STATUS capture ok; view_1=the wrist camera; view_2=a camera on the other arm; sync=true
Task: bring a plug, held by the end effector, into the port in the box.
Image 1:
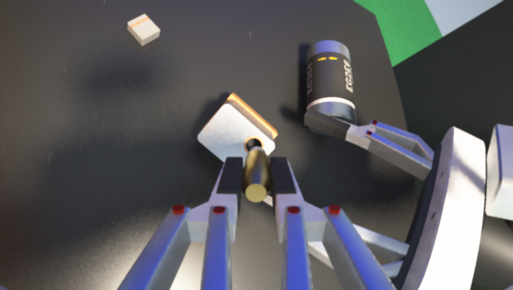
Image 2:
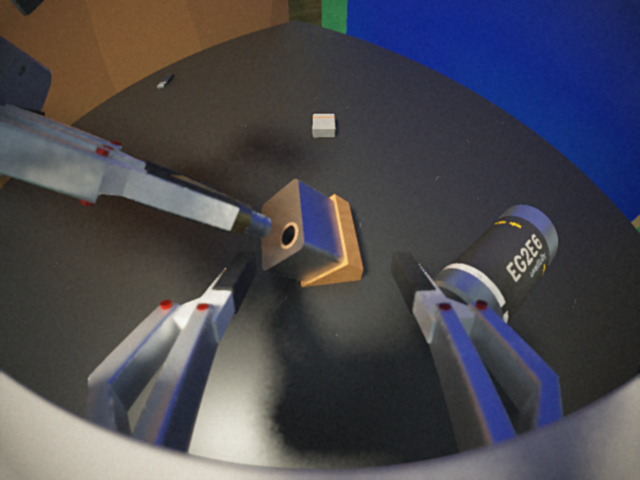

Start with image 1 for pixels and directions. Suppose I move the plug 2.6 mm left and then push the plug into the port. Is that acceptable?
Yes. It's already straight, so go ahead.

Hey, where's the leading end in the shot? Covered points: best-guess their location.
(257,153)

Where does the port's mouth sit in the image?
(254,145)

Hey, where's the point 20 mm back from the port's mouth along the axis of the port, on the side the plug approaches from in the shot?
(253,154)

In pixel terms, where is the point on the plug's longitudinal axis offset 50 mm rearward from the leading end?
(256,187)

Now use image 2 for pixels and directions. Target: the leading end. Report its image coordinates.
(266,228)

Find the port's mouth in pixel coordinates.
(288,235)

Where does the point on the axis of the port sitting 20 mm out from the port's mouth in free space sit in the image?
(257,222)

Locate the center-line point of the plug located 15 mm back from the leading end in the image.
(241,218)

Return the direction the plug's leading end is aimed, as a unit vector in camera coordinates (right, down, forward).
[0.68, 0.30, 0.67]

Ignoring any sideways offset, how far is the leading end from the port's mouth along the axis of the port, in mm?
15.4 mm

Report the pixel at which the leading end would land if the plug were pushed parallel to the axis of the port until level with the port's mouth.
(290,238)

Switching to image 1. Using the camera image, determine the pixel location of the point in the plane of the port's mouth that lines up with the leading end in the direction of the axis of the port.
(257,146)
